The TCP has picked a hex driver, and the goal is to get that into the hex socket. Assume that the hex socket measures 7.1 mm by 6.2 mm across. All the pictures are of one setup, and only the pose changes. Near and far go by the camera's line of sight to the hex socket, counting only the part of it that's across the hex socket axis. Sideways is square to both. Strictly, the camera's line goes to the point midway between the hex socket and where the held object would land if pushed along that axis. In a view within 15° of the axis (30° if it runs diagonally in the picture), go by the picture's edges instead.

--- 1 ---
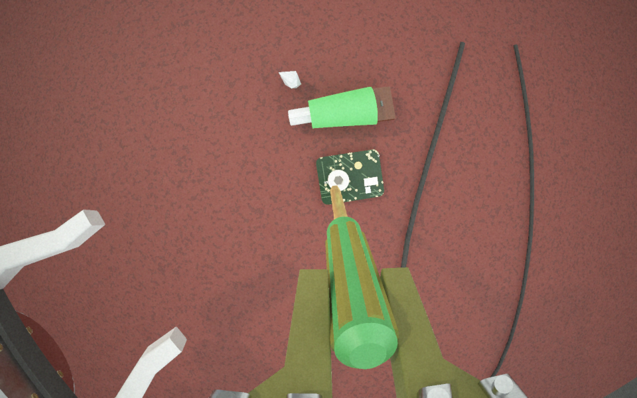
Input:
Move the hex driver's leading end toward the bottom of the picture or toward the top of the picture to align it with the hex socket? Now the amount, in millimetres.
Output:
4.2 mm up
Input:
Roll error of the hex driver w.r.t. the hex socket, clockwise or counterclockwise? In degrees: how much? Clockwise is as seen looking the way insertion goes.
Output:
3.6° clockwise
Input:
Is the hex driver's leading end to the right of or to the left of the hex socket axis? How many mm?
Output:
4.0 mm left
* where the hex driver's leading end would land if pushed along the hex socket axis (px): [332, 186]
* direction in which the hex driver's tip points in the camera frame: [0.00, -0.27, 0.96]
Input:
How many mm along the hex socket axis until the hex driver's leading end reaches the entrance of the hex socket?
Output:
Unclear from nearly end-on: roughly 11 to 35 mm. A side view would settle it.

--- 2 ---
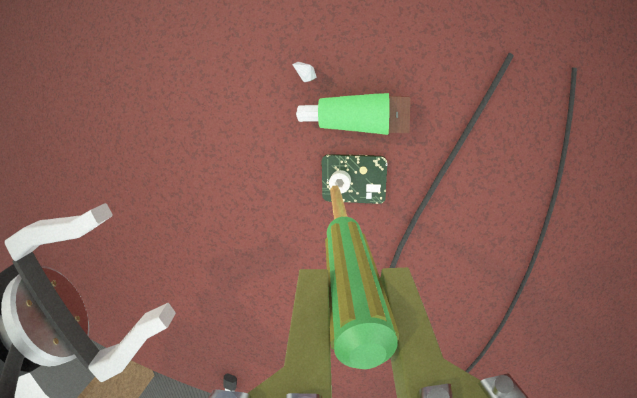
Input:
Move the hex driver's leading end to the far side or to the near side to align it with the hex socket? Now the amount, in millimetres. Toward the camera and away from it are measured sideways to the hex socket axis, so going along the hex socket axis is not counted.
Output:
4.5 mm to the far side
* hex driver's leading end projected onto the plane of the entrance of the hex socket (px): [340, 177]
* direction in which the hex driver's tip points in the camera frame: [0.00, -0.27, 0.96]
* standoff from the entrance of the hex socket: 26.9 mm

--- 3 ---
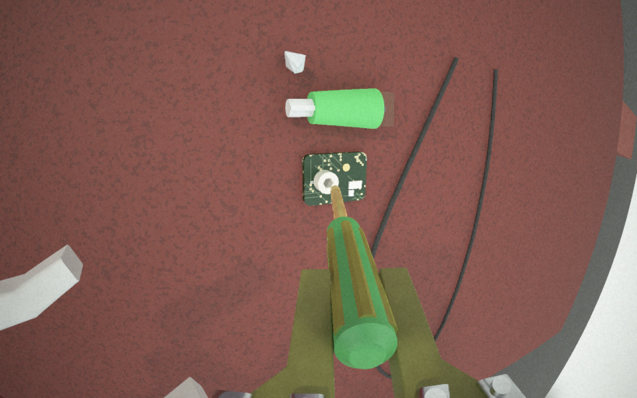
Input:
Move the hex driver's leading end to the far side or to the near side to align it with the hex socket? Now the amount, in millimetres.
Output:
1.0 mm to the far side
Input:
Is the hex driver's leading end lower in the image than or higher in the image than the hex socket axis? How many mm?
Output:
1.4 mm lower
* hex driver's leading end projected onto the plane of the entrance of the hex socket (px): [326, 184]
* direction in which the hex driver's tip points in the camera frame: [0.00, -0.27, 0.96]
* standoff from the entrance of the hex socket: 13.9 mm

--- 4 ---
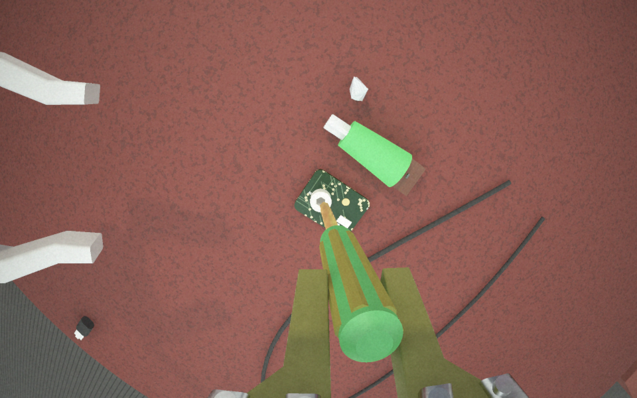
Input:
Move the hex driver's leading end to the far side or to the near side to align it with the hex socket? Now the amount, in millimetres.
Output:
3.9 mm to the far side
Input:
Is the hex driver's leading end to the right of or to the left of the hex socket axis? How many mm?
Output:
2.2 mm right
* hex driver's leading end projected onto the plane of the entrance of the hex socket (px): [323, 196]
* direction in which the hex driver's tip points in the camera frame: [-0.05, -0.18, 0.98]
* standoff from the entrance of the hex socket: 22.8 mm

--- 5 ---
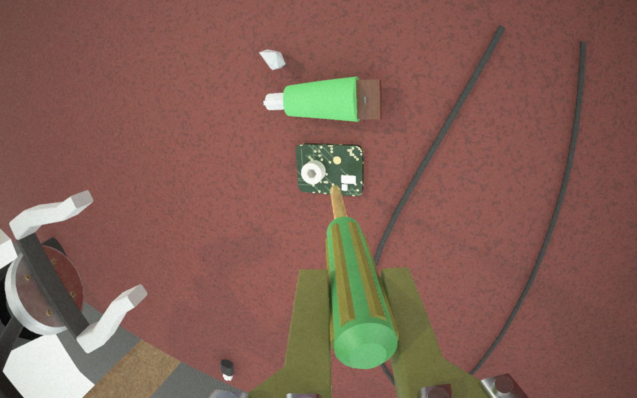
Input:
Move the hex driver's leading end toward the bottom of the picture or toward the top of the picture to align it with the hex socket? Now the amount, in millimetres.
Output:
3.9 mm up
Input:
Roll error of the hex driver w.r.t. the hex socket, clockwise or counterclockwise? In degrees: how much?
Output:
1.8° clockwise
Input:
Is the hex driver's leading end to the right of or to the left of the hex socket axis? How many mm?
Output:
20.6 mm right
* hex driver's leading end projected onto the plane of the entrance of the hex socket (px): [340, 182]
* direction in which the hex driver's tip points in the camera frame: [0.00, -0.27, 0.96]
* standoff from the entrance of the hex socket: 13.2 mm

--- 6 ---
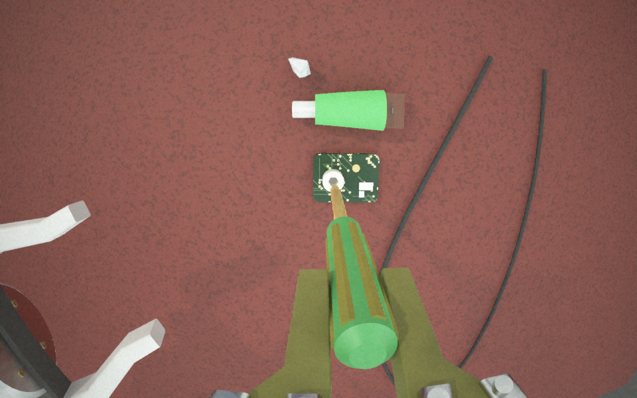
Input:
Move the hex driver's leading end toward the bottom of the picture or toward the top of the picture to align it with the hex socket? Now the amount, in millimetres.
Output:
0.0 mm
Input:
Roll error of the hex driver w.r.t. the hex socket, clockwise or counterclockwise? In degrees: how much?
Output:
0.0°
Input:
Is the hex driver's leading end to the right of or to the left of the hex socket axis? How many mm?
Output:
0.0 mm
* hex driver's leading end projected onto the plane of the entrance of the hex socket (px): [333, 181]
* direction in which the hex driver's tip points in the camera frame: [0.00, -0.27, 0.96]
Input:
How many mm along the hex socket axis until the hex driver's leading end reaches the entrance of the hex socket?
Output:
Unclear from nearly end-on: roughly 5 to 28 mm. A side view would settle it.
